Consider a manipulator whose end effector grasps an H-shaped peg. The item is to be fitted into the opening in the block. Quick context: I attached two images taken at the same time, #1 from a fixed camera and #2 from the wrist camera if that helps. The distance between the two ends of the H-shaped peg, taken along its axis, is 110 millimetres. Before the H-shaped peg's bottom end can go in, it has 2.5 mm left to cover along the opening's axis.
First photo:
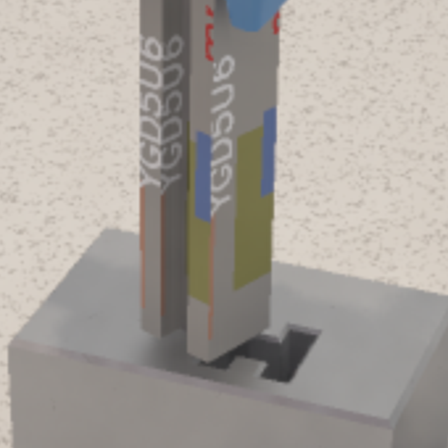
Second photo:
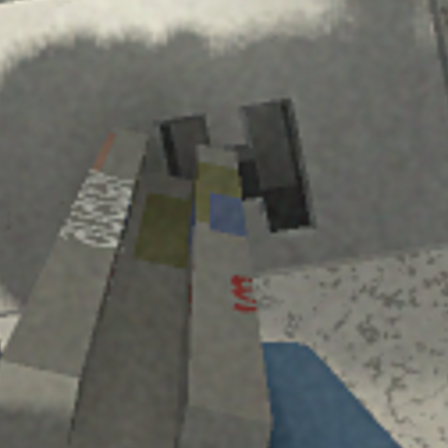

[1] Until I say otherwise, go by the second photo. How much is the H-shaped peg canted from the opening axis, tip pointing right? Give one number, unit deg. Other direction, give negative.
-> 0.4
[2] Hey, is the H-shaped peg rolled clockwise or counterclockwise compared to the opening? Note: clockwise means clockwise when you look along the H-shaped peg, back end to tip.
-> Clockwise
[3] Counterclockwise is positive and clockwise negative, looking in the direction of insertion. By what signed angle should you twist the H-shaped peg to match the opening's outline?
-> +21.9°
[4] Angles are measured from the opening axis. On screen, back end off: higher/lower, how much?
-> Higher, 1.7°
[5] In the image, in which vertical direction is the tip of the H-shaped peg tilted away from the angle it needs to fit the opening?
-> Down
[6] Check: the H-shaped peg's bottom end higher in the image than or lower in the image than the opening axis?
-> Lower
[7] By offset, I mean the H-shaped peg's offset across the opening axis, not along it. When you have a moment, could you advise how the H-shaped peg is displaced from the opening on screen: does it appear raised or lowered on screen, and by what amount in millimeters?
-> Lowered, 3.6 mm
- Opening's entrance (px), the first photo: [258, 346]
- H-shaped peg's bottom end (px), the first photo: [205, 328]
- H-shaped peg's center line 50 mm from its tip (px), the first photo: [208, 130]
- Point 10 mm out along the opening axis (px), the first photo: [258, 309]
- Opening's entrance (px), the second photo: [235, 177]
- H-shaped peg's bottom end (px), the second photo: [162, 198]
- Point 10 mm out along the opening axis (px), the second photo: [237, 192]
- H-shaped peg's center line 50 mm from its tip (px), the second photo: [147, 287]
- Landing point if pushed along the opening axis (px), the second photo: [162, 195]
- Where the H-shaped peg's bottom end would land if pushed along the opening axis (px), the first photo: [205, 337]
